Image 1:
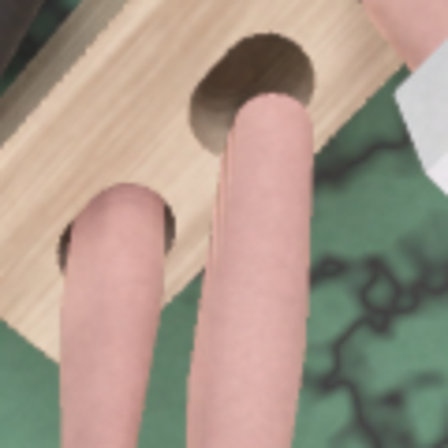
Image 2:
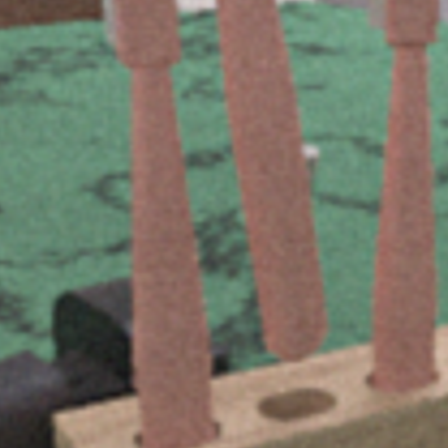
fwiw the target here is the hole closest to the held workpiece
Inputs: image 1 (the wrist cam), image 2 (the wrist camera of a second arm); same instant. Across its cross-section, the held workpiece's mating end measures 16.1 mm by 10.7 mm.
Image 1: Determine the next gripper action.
Swing the held workpiece's tail end 6° to the right and 5° toward the viewer, pivoting on its leading end. Turn it 25° clockwise, as seen from its tail end. Shift the held workpiece 1.4 mm to the left and 1.5 mm toward the viewer. Then push it straight in.
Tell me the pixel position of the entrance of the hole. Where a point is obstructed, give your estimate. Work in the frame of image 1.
(251,98)
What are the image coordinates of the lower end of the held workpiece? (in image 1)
(267,138)
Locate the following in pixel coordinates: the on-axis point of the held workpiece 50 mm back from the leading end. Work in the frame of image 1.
(249,326)
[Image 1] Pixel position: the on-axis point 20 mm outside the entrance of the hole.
(257,143)
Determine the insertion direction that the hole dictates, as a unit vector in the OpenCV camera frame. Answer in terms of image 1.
[0.03, -0.53, 0.85]
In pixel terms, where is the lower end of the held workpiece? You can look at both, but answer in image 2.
(300,352)
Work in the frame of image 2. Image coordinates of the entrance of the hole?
(296,404)
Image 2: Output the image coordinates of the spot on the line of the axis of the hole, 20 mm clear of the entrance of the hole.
(295,327)
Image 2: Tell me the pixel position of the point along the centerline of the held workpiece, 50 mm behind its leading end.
(268,142)
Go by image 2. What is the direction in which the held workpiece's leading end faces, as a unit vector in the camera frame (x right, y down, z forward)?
[0.08, 0.87, 0.48]
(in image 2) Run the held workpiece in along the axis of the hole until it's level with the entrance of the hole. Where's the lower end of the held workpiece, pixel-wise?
(301,407)
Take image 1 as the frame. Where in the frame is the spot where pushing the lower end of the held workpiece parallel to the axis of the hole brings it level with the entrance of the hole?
(262,106)
